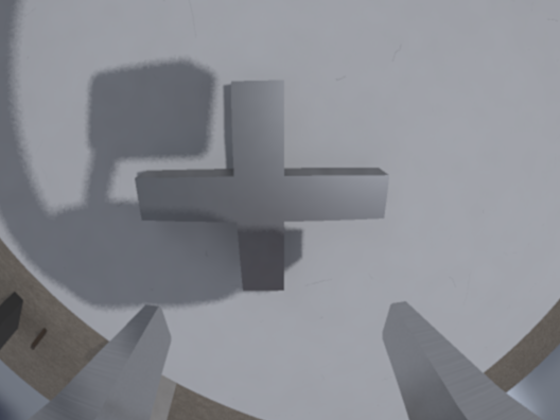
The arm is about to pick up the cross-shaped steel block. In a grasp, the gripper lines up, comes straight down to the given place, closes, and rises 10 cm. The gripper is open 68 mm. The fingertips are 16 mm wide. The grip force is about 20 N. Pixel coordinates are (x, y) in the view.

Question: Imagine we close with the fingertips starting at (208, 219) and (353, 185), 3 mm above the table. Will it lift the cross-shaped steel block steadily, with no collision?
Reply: No.
